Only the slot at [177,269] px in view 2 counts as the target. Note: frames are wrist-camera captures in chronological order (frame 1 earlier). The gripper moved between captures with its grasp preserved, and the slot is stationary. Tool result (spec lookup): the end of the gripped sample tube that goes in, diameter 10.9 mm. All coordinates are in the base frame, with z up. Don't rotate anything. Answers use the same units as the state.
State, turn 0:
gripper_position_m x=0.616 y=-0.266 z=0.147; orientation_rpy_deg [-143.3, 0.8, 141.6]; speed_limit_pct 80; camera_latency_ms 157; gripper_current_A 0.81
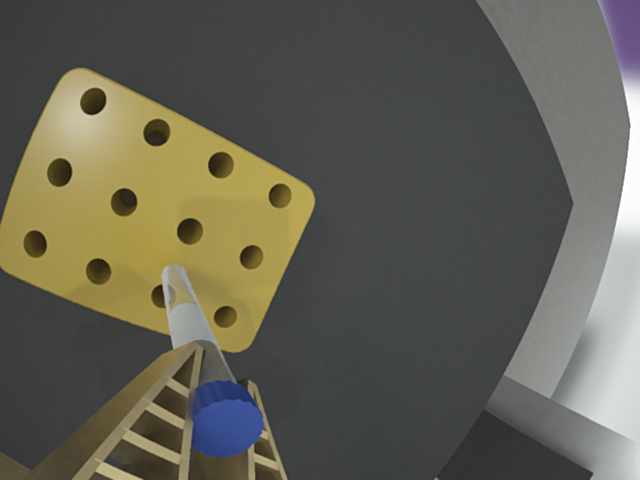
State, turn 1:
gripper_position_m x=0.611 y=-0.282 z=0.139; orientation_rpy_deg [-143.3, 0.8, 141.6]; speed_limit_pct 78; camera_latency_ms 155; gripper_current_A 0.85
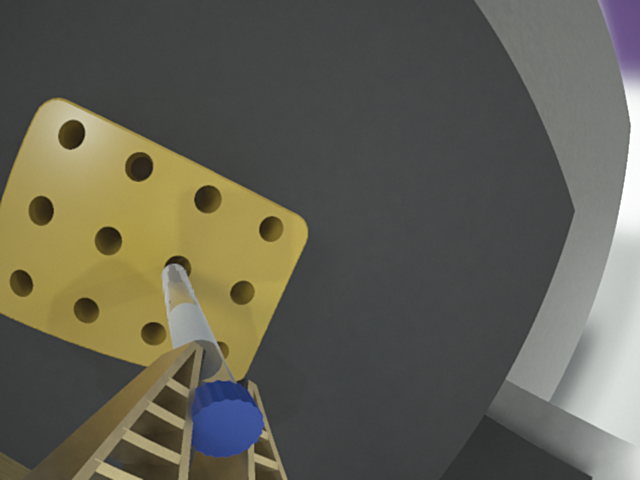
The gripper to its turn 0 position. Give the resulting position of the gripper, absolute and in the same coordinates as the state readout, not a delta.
x=0.616 y=-0.266 z=0.147

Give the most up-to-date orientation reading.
[-143.3, 0.8, 141.6]
